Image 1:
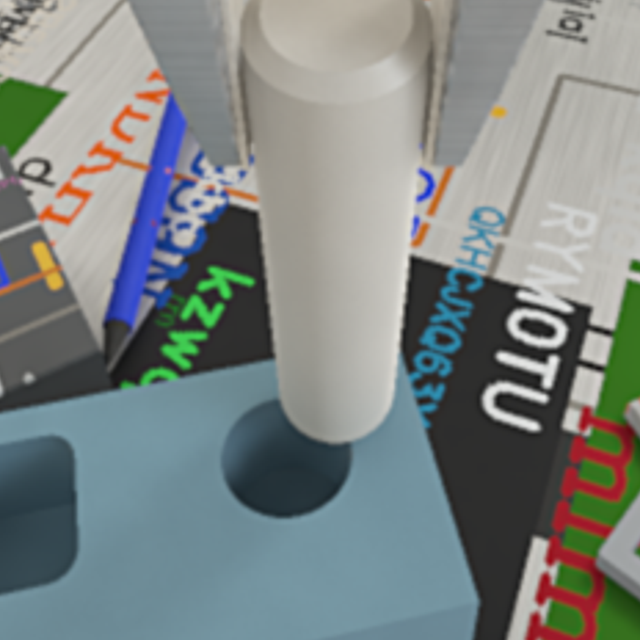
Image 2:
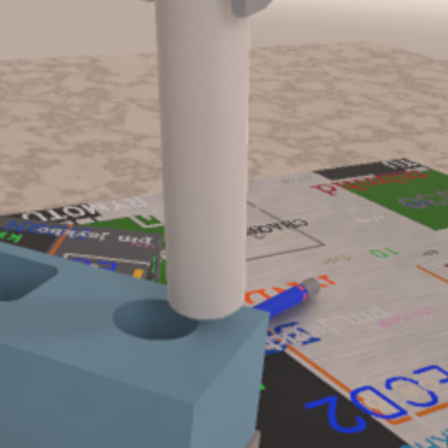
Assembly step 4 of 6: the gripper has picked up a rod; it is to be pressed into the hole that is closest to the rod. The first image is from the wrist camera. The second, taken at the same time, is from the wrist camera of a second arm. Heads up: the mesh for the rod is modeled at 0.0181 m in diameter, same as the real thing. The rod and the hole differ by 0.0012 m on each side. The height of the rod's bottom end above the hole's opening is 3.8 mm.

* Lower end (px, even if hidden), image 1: (336, 390)
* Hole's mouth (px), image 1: (286, 455)
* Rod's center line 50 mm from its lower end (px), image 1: (336, 231)
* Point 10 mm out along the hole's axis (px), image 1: (283, 420)
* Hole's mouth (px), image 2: (155, 318)
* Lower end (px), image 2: (206, 302)
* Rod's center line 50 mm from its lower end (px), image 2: (203, 103)
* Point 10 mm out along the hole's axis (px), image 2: (158, 280)
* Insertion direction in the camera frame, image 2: [-0.05, 0.91, 0.41]
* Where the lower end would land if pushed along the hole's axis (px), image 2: (204, 316)
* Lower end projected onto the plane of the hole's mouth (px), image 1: (336, 403)
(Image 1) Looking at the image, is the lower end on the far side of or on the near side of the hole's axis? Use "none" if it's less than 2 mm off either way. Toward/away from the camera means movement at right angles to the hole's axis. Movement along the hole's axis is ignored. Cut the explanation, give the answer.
Far side
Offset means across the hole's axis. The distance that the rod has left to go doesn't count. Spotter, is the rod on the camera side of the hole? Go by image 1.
No
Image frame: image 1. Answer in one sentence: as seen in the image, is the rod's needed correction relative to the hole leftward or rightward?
Its needed correction is leftward.
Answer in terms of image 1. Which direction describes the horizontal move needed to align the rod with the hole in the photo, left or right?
Left
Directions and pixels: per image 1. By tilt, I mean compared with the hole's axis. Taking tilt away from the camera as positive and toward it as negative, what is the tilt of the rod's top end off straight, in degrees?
-11°
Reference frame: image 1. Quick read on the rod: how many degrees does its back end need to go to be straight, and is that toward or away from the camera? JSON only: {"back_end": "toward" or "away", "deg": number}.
{"back_end": "away", "deg": 11}
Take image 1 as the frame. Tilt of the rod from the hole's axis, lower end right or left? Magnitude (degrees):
0 deg
